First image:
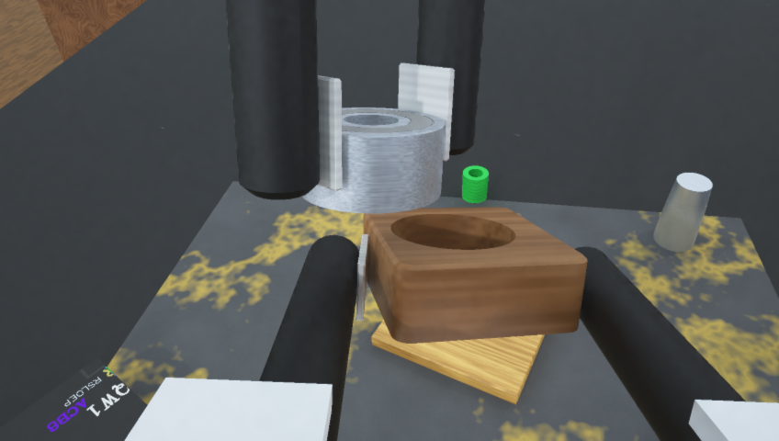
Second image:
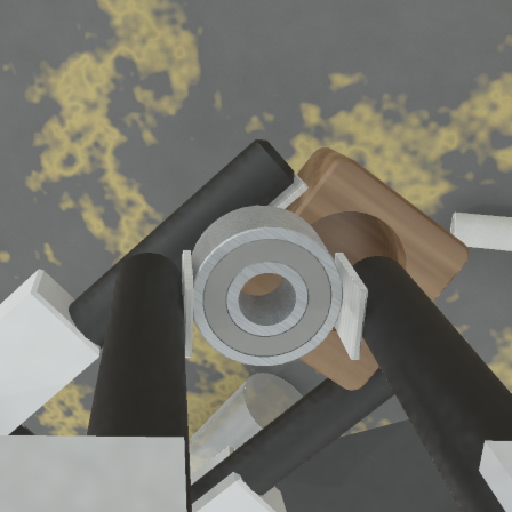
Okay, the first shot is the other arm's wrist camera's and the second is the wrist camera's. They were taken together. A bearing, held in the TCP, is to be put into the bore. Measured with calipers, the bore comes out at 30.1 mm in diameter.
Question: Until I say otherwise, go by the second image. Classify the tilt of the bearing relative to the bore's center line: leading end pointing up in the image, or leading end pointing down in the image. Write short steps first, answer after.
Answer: Leading end at (258, 271)
10 mm back along its center line: (264, 290)
If it were straight, that would be at (267, 287)
The difference has a component of 2.5 px down in the image
At about 4.65 px/mm, that's 2.5 / 4.65 = 0.5 mm
Its back end leans asin(0.5 / 10) = 3° that way, so its leading end points up in the image
Answer: Up
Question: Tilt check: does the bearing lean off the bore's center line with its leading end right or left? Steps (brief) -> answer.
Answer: Leading end at (258, 271)
10 mm back along its center line: (264, 290)
If it were straight, that would be at (267, 287)
The difference has a component of 3.8 px left
At about 4.88 px/mm, that's 3.8 / 4.88 = 0.8 mm
Its back end leans asin(0.8 / 10) = 5° that way, so its leading end points right
Answer: Right
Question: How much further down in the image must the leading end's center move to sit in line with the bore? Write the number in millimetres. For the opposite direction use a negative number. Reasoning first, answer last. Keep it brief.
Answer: Leading end at (258, 271), bore at (344, 272)
Gap along the axis ≈ 12.4 mm
Pushed straight in, it lands at (247, 254)
Its miss has a component of 20.9 px up in the image
Scale that way ≈ 4.04 px/mm
Offset = 20.9 / 4.04 = 5.2 mm
Answer: 5.2
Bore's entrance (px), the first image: (452, 229)
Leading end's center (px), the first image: (370, 189)
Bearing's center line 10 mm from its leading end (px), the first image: (371, 142)
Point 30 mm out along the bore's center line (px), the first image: (461, 103)
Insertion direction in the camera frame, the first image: [-0.04, 0.96, 0.26]
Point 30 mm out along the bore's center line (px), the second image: (393, 322)
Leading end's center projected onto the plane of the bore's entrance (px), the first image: (368, 244)
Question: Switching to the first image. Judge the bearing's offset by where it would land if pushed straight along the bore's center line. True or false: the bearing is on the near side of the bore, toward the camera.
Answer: True
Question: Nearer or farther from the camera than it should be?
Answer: nearer
